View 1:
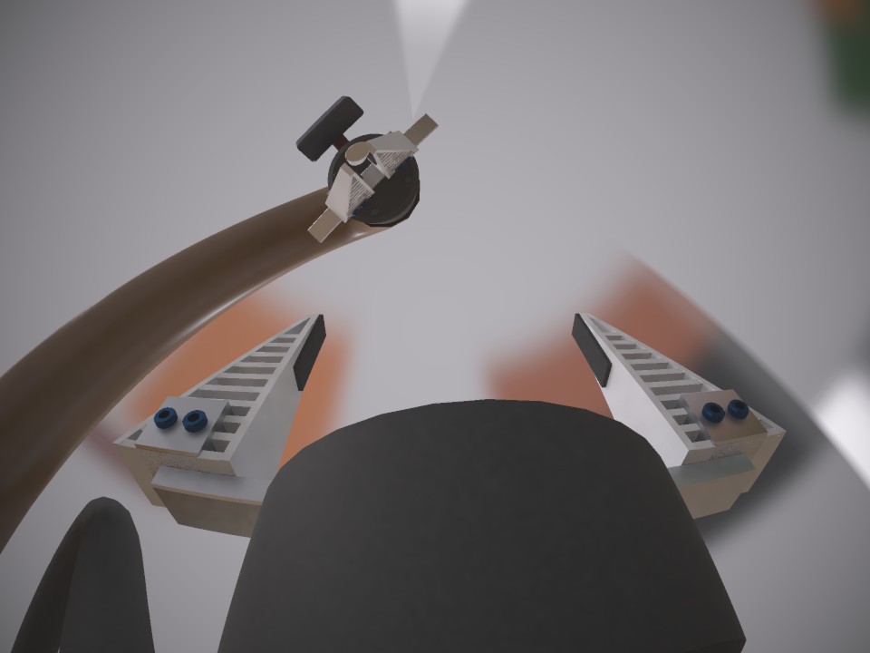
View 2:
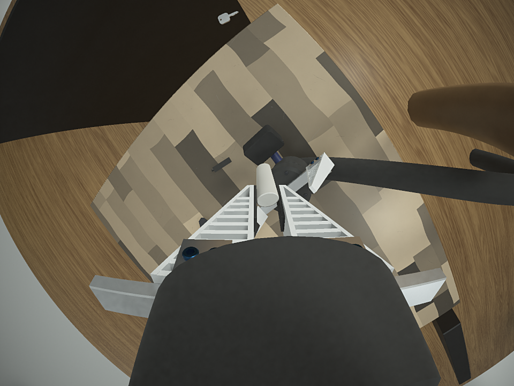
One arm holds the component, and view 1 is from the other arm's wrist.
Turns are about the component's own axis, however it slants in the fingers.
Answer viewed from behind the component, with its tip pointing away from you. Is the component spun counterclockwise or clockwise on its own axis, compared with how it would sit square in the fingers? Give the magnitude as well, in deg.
counterclockwise, 16°
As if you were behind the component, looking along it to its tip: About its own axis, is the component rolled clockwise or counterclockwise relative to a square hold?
counterclockwise
